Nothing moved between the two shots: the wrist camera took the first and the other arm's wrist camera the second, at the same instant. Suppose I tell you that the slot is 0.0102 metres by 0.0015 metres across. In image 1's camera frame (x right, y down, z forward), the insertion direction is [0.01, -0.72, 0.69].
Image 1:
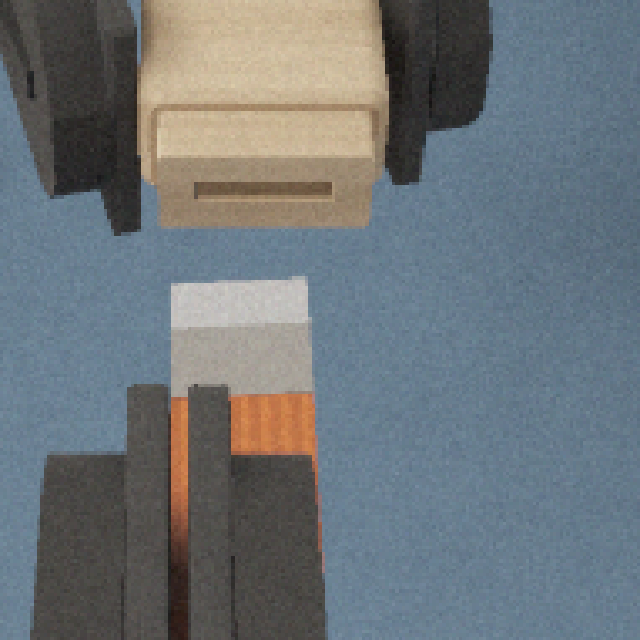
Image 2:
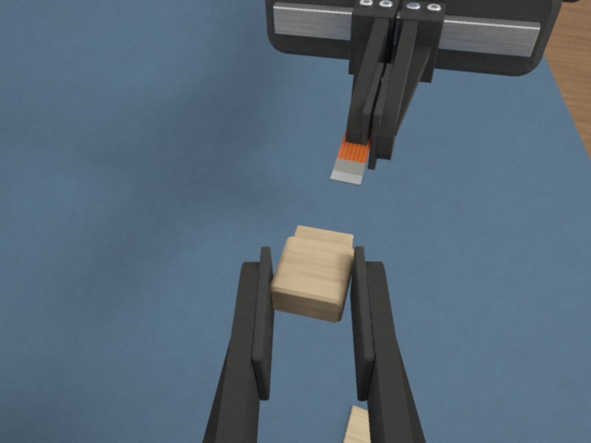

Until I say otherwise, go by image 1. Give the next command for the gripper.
Roll the gripped strip 4 deg clockwise, as seen from its back end. Move the gripped strip 0.21 cm to the right and 0.80 cm away from the viewer. Then push it straight in.
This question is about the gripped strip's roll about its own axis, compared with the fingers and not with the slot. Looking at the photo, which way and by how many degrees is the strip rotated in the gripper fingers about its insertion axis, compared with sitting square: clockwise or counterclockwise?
counterclockwise, 4°
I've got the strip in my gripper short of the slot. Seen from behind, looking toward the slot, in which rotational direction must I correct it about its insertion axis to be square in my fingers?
Clockwise
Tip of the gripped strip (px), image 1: (238, 283)
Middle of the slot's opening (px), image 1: (265, 192)
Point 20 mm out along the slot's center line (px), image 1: (273, 396)
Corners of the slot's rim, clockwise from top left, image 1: (198, 185), (332, 185), (331, 199), (197, 199)
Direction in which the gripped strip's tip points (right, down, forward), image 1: [0.01, -0.72, 0.69]
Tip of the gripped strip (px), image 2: (345, 182)
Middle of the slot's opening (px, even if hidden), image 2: (324, 238)
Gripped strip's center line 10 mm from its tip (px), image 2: (351, 161)
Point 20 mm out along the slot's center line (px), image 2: (338, 192)
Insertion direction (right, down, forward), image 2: [-0.26, 0.71, -0.65]
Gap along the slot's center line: 1.67 cm
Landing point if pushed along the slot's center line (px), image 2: (333, 221)
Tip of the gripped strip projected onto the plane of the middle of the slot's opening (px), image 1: (234, 116)
